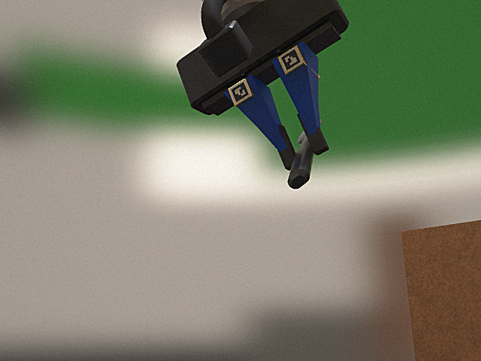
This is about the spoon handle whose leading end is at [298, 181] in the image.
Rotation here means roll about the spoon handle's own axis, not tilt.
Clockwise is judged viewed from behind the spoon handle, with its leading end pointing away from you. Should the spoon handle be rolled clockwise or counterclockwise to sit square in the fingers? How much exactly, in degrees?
11° counterclockwise
